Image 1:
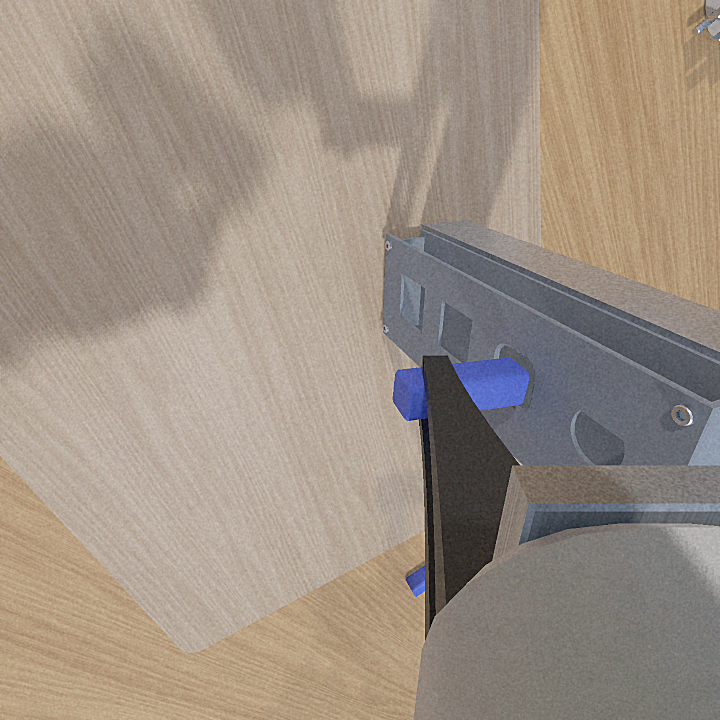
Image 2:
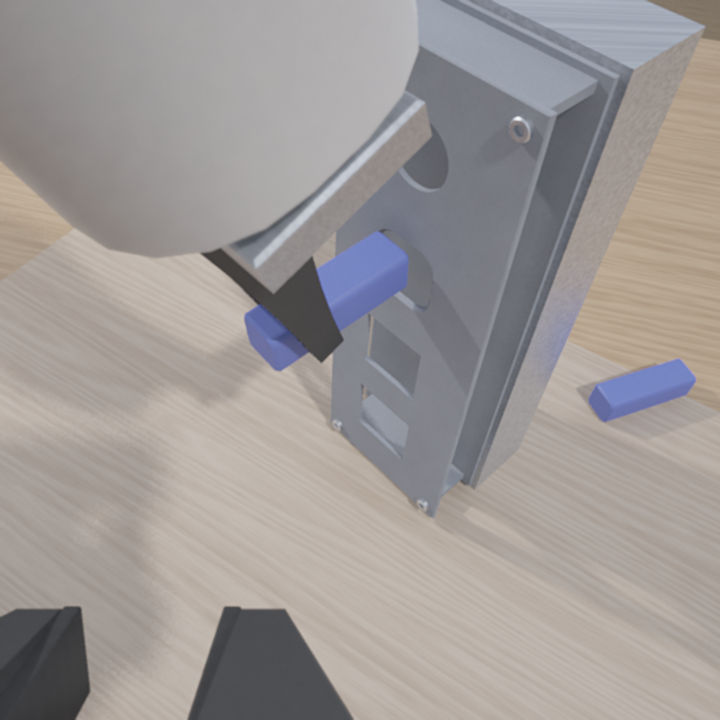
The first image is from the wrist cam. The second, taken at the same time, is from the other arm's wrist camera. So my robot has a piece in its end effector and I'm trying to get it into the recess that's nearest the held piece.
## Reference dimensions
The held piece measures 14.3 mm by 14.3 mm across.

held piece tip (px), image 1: (516, 380)
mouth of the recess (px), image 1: (511, 377)
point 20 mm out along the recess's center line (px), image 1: (467, 387)
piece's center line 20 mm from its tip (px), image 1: (469, 386)
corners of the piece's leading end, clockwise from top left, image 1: (510, 358), (530, 374), (522, 403), (503, 386)
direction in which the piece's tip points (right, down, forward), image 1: [0.95, -0.09, 0.29]
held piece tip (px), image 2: (393, 258)
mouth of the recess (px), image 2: (402, 271)
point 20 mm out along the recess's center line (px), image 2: (352, 304)
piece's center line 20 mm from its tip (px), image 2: (339, 293)
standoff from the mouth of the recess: 2.3 mm
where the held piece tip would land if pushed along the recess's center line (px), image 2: (398, 254)
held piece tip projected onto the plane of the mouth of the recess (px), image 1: (521, 379)

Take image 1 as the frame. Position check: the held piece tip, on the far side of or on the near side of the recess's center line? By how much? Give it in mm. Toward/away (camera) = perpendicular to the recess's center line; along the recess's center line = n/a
5.3 mm to the near side

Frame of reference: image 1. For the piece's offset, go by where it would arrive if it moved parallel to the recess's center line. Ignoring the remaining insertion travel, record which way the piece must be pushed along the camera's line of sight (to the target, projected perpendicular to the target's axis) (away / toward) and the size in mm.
Away, 5.3 mm

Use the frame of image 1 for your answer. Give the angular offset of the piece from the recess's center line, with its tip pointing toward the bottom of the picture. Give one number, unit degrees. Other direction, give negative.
5.5

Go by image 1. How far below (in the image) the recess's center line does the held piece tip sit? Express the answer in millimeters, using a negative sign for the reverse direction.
1.6

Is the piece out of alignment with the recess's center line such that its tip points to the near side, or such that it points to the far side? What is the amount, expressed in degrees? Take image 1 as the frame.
2.0 degrees to the near side

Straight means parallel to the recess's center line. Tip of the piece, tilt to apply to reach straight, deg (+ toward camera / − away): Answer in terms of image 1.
-2.0°
